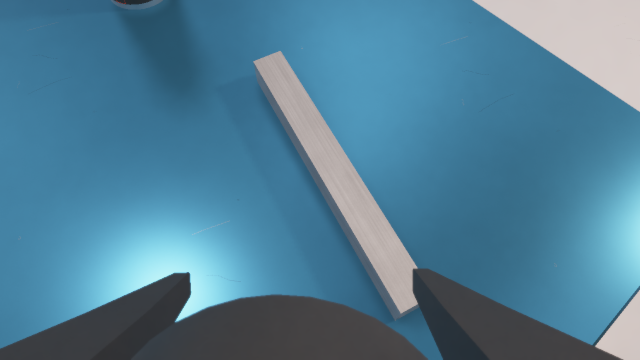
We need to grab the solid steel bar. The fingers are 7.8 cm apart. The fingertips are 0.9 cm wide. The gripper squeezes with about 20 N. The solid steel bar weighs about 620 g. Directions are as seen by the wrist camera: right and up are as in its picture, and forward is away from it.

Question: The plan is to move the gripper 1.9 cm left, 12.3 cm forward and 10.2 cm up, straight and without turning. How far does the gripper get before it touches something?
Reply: All the way

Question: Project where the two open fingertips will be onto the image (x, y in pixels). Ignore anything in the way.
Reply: (217, 74) and (341, 72)

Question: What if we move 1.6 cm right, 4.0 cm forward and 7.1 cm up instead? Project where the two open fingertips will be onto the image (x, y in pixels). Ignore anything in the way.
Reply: (253, 101) and (430, 99)

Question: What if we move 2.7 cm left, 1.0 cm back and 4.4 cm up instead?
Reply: (101, 156) and (337, 152)
